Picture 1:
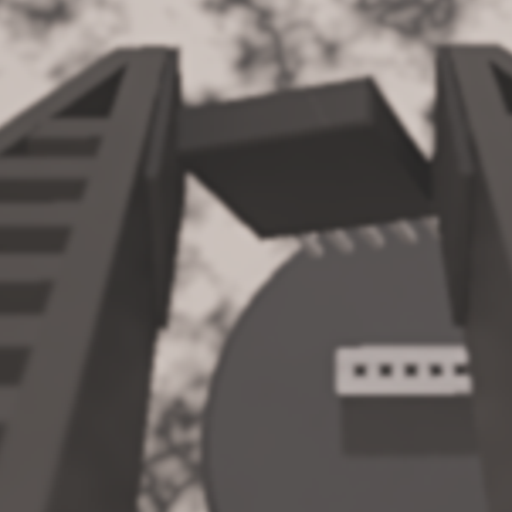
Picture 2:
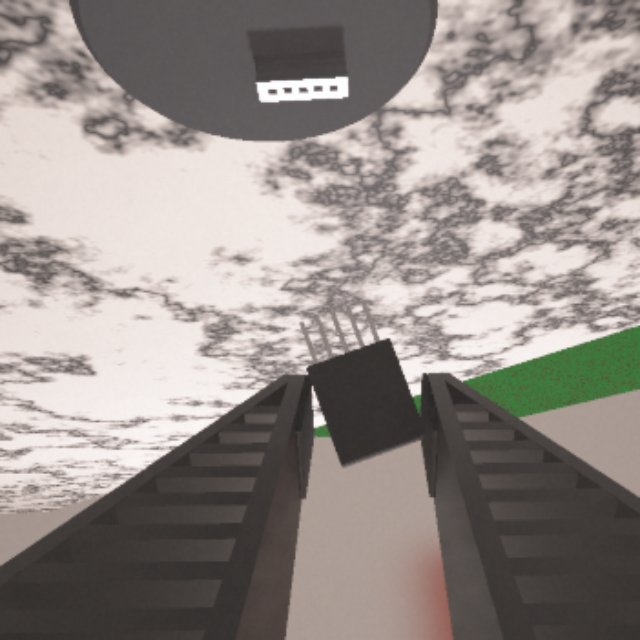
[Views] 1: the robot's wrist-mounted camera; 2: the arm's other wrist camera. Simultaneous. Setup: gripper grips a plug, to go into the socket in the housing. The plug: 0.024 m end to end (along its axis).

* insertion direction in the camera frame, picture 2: [-0.09, -0.99, 0.14]
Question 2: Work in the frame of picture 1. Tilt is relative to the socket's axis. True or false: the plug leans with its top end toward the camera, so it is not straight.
False
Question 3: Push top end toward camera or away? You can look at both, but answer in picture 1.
toward
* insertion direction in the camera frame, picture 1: [0.07, 0.39, 0.92]
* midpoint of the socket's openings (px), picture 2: (303, 90)
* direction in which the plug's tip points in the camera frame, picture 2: [-0.35, -0.93, 0.12]
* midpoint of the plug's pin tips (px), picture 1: (378, 243)
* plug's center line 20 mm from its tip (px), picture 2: (376, 430)
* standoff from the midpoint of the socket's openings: 3.91 cm
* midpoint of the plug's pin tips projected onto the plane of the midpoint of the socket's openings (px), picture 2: (314, 85)
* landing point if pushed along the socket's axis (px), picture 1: (392, 380)
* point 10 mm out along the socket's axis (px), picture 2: (307, 145)
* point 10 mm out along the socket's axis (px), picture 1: (409, 341)
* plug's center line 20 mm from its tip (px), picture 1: (287, 137)
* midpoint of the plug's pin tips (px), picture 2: (332, 311)
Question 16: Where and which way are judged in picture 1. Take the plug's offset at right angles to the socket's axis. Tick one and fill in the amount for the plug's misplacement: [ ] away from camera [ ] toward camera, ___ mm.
Toward camera, 0.9 mm
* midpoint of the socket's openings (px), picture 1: (410, 370)
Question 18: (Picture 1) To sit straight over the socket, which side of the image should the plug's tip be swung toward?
Left
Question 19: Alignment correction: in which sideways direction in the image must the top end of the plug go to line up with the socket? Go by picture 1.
Right
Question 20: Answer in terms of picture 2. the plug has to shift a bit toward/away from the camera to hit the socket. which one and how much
away, 1.1 mm
